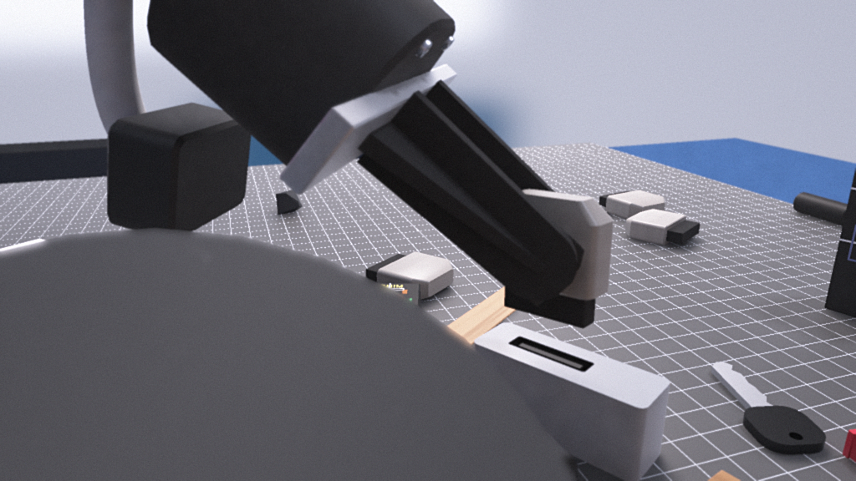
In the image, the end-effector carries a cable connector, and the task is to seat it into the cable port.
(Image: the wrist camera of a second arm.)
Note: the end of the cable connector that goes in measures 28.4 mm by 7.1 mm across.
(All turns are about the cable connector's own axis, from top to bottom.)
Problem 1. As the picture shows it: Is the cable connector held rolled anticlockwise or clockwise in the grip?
Clockwise
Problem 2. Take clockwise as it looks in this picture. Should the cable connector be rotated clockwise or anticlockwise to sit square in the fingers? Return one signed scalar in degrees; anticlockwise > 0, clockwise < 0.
30
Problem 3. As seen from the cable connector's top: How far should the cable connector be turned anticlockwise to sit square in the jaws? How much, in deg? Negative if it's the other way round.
30
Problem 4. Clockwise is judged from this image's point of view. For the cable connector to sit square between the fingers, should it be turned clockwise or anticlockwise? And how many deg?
30° anticlockwise
